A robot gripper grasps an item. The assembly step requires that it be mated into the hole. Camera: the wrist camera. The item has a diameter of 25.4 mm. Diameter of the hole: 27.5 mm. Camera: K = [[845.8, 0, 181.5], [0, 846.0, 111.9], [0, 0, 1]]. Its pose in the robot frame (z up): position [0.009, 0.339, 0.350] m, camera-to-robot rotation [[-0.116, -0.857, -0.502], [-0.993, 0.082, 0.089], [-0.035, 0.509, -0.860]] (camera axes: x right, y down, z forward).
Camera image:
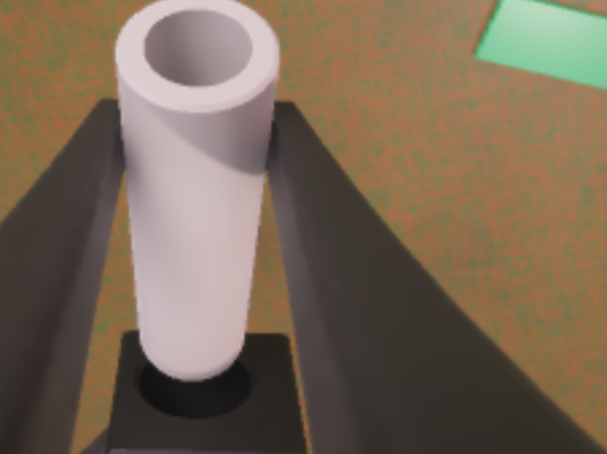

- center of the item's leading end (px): (191, 329)
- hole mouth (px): (195, 376)
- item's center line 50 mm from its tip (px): (194, 216)
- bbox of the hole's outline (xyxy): [139, 342, 250, 414]
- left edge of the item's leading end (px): (139, 328)
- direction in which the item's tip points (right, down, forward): [0.00, 0.64, 0.77]
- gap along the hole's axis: 12.2 mm
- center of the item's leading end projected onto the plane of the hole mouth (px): (191, 371)
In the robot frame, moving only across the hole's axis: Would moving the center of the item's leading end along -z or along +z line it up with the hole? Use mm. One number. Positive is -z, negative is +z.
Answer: -1.8
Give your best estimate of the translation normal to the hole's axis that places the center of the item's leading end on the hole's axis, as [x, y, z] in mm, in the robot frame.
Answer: [0.2, -1.0, 1.8]
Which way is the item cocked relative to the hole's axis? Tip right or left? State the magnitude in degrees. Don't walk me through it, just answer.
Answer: 0°
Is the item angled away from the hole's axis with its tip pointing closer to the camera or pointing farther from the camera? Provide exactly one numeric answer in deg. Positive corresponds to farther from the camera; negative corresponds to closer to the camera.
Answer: 29
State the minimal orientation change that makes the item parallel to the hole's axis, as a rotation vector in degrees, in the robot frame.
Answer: [3, 29, 1]
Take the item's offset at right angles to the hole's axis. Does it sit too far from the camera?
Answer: Yes.
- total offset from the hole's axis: 2.1 mm
